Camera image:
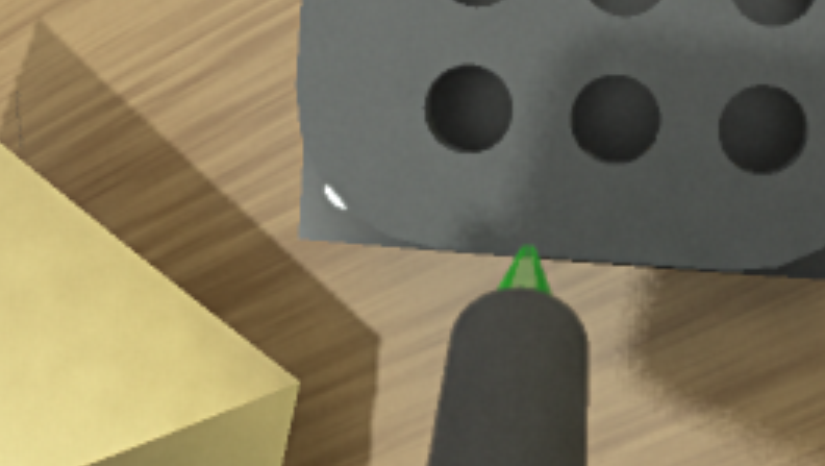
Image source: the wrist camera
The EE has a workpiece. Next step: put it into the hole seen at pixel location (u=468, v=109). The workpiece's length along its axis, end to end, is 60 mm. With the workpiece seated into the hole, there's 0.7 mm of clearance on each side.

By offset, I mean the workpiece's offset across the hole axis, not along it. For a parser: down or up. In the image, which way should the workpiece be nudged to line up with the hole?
up
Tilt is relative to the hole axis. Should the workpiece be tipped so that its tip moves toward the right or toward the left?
Its tip should move toward the right.
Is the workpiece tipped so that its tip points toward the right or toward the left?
Its tip points toward the left.
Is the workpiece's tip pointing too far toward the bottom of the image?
No
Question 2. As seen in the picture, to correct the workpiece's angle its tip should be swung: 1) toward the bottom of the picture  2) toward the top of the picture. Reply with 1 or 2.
1
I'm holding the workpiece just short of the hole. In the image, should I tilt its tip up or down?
Down
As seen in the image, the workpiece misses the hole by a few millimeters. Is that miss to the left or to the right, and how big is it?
To the right, 8 mm
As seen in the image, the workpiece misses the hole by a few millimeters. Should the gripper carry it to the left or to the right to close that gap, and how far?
To the left, 8 mm
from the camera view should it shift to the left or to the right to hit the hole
to the left
